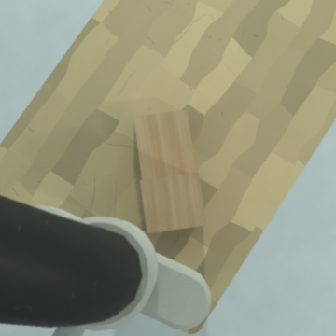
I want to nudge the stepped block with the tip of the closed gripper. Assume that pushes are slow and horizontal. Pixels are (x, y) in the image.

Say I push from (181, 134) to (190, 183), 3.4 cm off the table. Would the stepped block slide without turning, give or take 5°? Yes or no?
No

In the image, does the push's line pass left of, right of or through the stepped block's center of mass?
Right of it

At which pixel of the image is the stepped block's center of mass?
(170, 186)

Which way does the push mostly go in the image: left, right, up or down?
down
